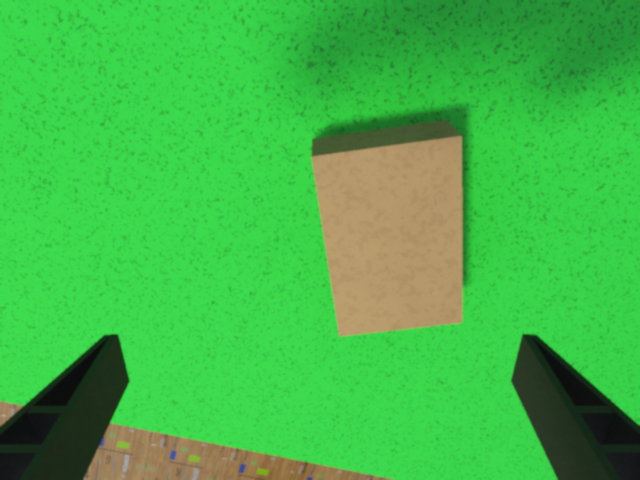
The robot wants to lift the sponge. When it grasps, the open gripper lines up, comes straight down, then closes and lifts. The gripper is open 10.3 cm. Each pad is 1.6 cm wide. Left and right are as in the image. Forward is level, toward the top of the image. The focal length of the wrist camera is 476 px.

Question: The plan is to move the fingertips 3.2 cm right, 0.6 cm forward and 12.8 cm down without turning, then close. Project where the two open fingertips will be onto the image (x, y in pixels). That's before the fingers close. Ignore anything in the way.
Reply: (281, 172) and (490, 172)

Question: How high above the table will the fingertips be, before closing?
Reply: 2.1 cm

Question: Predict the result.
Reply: It's held firmly, and lifts cleanly.

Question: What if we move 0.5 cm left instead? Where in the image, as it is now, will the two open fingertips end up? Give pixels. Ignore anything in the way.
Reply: (105, 358) and (497, 358)

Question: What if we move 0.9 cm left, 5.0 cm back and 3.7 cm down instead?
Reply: (161, 391) and (432, 391)

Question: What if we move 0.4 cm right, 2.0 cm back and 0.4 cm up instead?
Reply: (148, 424) and (522, 424)
